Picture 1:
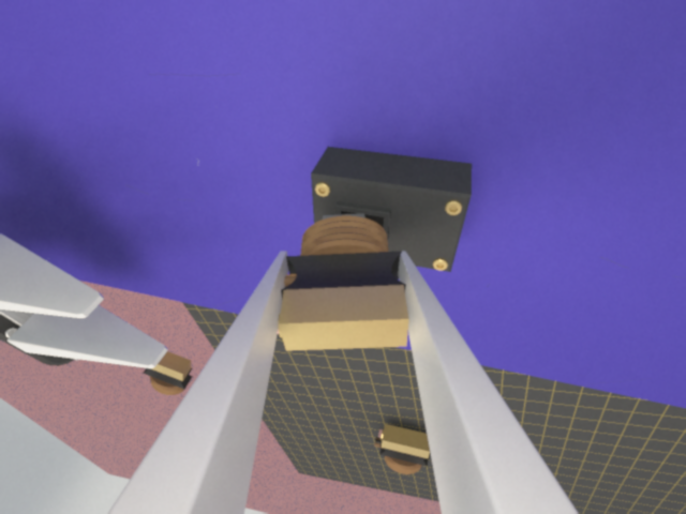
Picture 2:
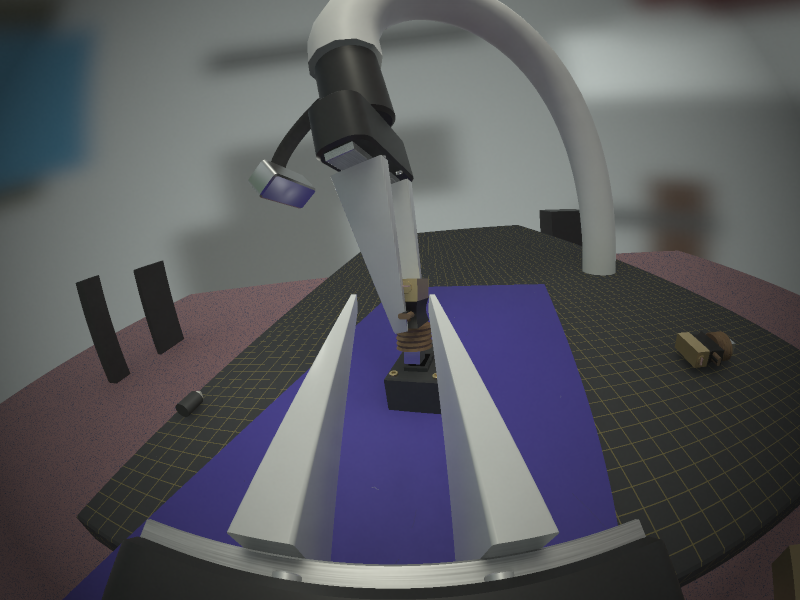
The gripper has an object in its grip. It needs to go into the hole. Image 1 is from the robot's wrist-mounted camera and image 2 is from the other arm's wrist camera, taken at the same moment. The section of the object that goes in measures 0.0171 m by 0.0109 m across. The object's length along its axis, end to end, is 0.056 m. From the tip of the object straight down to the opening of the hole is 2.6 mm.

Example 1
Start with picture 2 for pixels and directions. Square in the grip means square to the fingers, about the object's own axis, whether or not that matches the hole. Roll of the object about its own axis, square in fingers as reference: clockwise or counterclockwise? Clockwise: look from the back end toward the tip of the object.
counterclockwise

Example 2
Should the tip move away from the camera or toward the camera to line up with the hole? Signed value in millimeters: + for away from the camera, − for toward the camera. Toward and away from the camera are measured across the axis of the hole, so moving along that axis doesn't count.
6

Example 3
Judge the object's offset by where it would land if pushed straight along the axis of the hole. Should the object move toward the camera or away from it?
away

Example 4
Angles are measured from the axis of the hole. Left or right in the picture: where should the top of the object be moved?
Left

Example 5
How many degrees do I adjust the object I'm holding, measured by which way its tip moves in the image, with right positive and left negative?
4.7°

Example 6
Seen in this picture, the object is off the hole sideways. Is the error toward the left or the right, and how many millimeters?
Toward the left, 3 mm

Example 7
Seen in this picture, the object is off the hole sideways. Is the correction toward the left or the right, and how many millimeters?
Toward the right, 3 mm

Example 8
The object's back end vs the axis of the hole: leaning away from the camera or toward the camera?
away

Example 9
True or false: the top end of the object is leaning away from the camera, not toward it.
True

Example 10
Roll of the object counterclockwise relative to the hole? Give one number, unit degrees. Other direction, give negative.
3.5

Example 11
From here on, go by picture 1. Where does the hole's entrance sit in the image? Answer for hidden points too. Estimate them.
[361, 225]

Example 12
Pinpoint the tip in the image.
[344, 224]

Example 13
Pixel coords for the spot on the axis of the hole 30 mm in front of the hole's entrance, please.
[344, 274]

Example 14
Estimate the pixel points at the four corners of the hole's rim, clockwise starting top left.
[340, 210], [384, 217], [382, 240], [340, 233]

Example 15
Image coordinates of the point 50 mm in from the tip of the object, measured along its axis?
[344, 320]

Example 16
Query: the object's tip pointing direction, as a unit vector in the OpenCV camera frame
[0.00, -0.67, 0.74]

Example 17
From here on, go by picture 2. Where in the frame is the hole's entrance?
[419, 359]

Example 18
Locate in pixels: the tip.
[414, 361]

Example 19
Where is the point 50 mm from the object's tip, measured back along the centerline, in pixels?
[413, 287]

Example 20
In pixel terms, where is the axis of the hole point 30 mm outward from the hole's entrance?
[415, 320]

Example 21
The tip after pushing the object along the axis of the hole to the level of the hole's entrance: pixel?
[415, 364]

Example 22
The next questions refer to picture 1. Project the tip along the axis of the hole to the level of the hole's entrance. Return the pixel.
[345, 220]

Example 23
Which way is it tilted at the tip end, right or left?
left

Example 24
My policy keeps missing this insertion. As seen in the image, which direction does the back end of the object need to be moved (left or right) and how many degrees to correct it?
Left, 13.9 degrees
